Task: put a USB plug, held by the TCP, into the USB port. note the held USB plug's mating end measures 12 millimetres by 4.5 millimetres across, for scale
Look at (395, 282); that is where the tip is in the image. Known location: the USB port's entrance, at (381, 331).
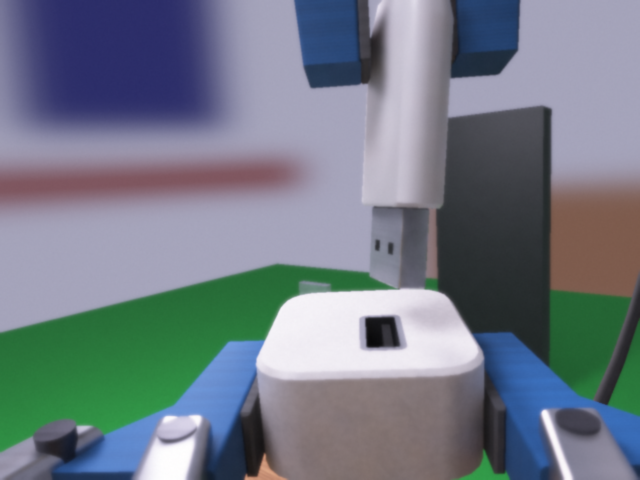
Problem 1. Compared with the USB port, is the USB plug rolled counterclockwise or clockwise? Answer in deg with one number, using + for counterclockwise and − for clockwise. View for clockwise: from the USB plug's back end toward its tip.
20

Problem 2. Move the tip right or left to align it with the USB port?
Left

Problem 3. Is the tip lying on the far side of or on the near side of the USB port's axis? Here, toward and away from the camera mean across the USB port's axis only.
Far side

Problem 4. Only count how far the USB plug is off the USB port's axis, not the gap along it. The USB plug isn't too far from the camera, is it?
Yes, it is.

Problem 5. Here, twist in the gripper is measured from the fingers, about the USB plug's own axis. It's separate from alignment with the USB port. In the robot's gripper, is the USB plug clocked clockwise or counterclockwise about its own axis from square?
Counterclockwise

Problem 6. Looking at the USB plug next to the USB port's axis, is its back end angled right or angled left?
Right

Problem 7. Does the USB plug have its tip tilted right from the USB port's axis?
No

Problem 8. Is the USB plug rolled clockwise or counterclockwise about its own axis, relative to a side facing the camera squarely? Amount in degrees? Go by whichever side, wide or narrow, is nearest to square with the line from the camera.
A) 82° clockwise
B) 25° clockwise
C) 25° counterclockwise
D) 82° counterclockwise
C

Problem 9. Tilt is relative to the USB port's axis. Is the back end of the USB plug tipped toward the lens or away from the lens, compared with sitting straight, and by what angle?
Away from the lens, 7°

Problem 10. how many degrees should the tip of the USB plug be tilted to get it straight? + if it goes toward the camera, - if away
-7°

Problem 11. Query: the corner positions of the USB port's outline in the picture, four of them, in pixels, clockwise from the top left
(364, 317), (394, 316), (401, 347), (366, 348)

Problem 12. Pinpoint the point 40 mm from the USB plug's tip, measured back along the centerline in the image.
(408, 23)

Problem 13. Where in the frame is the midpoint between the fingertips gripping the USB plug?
(406, 70)

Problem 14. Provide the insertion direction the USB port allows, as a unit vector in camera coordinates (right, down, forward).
[0.06, 0.98, 0.19]

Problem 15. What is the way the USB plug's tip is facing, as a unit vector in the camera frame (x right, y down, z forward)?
[-0.04, 1.00, 0.08]

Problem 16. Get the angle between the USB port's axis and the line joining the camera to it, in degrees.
68°

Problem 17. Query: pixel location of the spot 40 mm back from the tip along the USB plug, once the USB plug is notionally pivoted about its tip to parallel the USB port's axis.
(385, 12)

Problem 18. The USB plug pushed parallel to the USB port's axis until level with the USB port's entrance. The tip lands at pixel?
(396, 325)

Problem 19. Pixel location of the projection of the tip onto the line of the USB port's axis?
(379, 287)
